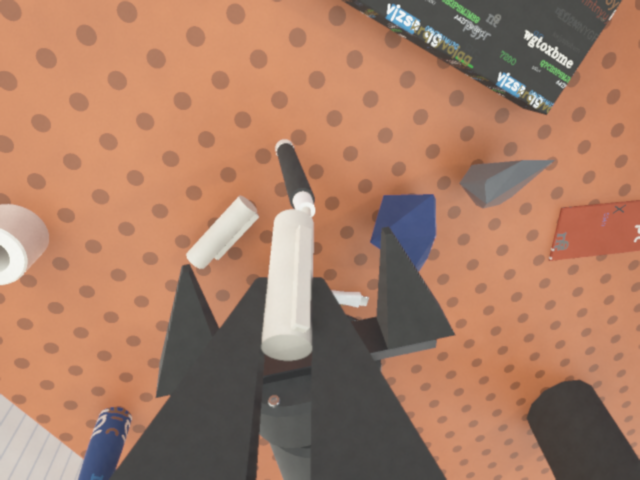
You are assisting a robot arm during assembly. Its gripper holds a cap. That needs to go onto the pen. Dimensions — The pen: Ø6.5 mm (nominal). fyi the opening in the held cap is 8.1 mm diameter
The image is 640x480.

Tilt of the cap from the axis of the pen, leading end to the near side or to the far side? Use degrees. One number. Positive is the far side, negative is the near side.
-18

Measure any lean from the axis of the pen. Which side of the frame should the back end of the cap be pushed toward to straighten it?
Right

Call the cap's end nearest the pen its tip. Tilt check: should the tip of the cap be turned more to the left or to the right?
left

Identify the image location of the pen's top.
(308, 218)

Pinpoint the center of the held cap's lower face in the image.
(293, 223)

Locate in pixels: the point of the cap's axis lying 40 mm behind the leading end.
(287, 339)

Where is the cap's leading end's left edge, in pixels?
(274, 226)

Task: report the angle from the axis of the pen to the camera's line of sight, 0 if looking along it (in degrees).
24°

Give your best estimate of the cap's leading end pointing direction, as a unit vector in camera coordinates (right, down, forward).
[0.00, -0.72, 0.69]

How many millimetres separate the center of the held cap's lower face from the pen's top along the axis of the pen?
2.2 mm

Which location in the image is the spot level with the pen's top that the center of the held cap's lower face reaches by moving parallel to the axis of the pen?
(293, 220)
